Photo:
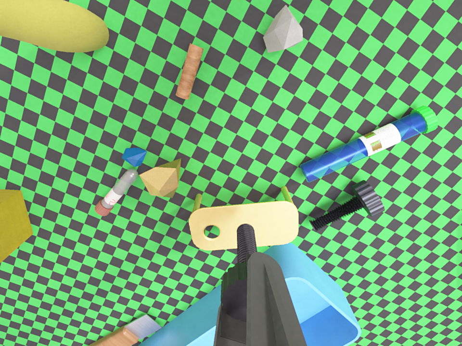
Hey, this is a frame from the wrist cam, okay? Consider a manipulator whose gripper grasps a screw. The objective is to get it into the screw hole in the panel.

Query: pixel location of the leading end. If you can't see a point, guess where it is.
[245, 230]
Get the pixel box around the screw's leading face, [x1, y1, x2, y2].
[236, 223, 254, 237]
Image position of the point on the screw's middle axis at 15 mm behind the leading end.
[246, 245]
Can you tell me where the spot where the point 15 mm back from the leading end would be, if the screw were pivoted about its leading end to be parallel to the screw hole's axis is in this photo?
[246, 245]
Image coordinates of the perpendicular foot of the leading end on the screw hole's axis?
[209, 257]
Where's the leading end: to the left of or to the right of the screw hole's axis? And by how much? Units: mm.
24 mm right
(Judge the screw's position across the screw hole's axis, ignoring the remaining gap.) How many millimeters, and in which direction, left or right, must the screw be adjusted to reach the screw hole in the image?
24 mm, left
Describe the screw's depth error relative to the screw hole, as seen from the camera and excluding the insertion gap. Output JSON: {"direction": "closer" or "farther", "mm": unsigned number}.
{"direction": "closer", "mm": 23}
